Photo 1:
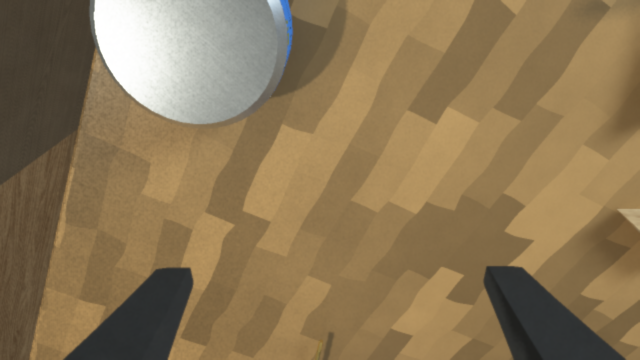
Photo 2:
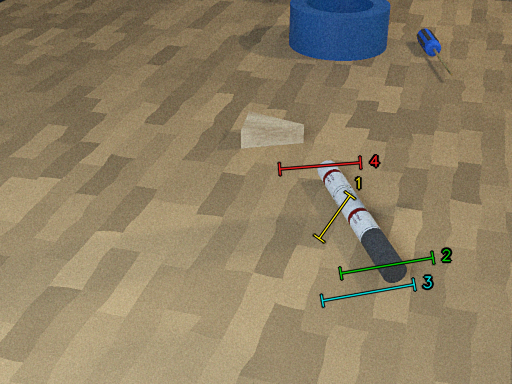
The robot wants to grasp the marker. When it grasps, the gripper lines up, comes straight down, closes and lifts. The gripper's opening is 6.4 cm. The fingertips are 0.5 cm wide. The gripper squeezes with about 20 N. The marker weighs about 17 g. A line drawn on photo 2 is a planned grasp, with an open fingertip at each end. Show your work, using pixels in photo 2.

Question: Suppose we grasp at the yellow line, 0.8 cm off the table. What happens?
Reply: Open fingertips: (319, 238) and (350, 195)
Way in: a finger hits the marker at (348, 185).
Answer: A finger hits the marker on the way in.
